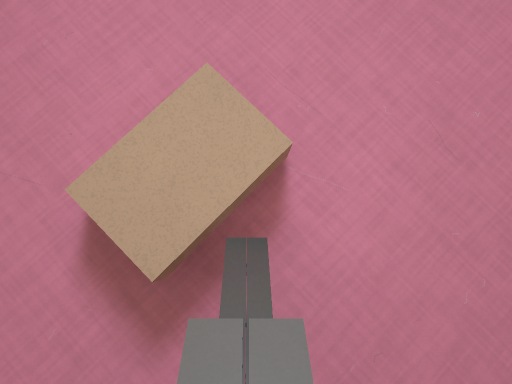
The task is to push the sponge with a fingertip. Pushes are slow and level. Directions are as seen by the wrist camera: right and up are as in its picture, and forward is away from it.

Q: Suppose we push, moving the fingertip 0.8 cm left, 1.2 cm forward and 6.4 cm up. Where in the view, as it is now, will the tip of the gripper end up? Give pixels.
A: (232, 130)

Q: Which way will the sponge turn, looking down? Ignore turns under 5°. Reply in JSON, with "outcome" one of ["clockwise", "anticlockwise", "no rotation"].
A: {"outcome": "anticlockwise"}

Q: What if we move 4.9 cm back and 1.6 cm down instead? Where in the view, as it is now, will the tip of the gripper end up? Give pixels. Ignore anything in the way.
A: (243, 318)

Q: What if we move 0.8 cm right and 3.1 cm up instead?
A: (261, 191)

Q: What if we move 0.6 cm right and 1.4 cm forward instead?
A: (257, 248)

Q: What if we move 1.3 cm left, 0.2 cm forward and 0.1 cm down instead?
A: (222, 253)
